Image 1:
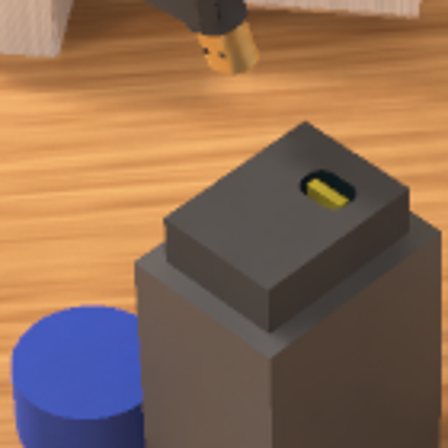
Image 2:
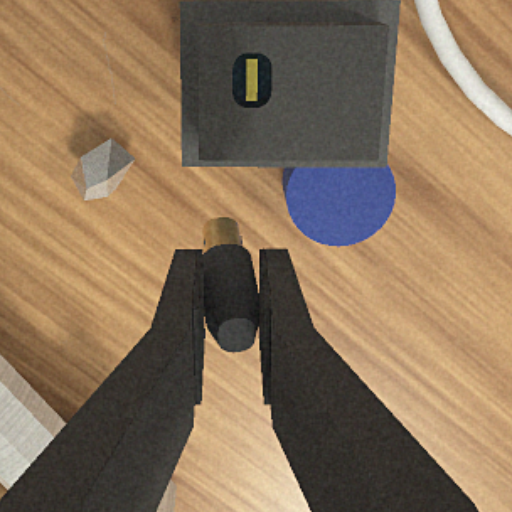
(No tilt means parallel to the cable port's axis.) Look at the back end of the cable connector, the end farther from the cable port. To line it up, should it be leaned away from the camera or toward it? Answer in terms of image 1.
Toward it
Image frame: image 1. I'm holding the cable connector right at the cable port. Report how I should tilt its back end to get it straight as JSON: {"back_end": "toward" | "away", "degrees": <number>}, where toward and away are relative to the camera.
{"back_end": "toward", "degrees": 9.0}
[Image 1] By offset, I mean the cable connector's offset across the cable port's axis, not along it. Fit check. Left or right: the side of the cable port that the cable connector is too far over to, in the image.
Left
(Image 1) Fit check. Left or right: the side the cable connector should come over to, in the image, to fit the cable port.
Right
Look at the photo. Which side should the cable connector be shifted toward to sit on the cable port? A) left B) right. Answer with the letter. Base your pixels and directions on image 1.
B
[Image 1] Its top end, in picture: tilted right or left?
left
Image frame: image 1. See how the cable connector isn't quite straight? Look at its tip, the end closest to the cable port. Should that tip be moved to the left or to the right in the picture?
Left
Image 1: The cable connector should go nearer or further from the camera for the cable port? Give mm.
Nearer, 28 mm.
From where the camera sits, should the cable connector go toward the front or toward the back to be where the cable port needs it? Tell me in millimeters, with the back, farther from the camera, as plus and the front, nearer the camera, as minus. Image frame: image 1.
-28 mm
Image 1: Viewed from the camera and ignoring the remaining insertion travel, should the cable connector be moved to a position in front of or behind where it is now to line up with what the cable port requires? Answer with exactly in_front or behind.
in_front
